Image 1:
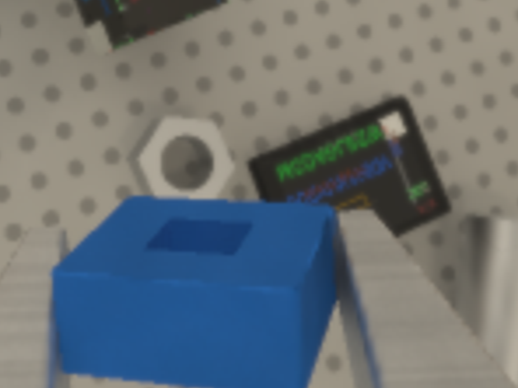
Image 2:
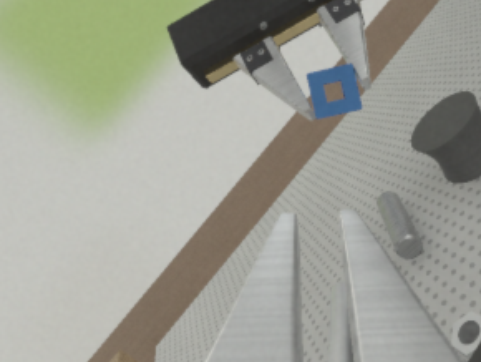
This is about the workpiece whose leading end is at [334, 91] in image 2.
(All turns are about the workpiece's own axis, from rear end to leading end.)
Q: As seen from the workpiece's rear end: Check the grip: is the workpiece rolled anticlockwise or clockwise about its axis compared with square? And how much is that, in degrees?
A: 16.5 degrees anticlockwise
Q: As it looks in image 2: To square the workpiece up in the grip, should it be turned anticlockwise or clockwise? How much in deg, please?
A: 16.5 degrees anticlockwise
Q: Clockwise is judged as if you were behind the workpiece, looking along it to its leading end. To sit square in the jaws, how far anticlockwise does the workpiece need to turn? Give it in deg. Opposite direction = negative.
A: -16.5
